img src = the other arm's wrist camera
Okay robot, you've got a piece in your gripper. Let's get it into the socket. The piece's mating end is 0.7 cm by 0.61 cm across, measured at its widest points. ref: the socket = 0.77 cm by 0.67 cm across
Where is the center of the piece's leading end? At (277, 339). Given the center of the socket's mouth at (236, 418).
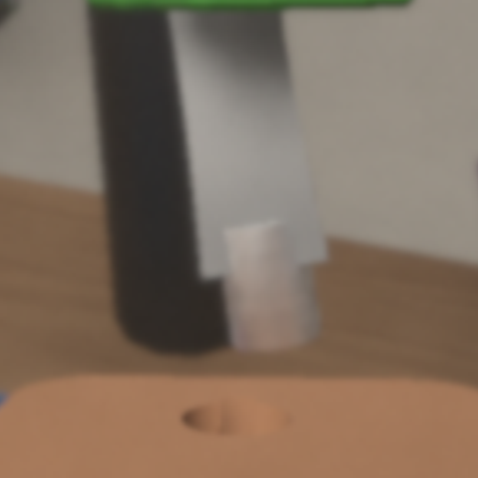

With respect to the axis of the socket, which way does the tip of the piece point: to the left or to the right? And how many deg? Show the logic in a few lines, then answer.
Tip at (277, 339)
20 mm back along its center line: (232, 45)
If it were straight, that would be at (281, 42)
The difference has a component of 48.8 px to the left
At about 15.29 px/mm, that's 48.8 / 15.29 = 3.2 mm
Its rear end leans asin(3.2 / 20) = 9° that way, so its tip points to the right
Final answer: Right, 9°

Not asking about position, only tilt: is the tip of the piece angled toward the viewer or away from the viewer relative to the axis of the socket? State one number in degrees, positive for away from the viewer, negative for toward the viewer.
0

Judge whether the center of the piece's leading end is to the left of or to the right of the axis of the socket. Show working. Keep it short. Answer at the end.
Tip at (277, 339), socket at (236, 418)
Gap along the axis ≈ 1.8 mm
Pushed straight in, it lands at (277, 365)
Its miss has a component of 40.0 px to the right
Scale that way ≈ 15.6 px/mm
Offset = 40.0 / 15.6 = 2.6 mm
Final answer: Right

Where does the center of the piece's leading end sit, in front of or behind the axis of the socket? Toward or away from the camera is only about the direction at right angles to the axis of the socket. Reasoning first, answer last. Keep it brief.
Tip at (277, 339), socket at (236, 418)
Gap along the axis ≈ 1.8 mm
Pushed straight in, it lands at (277, 365)
Its miss has a component of 53.5 px away from the viewer
Scale that way ≈ 4.41 px/mm
Offset = 53.5 / 4.41 = 12.1 mm
Final answer: Behind

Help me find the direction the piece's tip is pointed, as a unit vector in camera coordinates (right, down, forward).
[0.15, 0.97, 0.18]

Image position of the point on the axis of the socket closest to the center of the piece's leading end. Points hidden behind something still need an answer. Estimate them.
(236, 389)
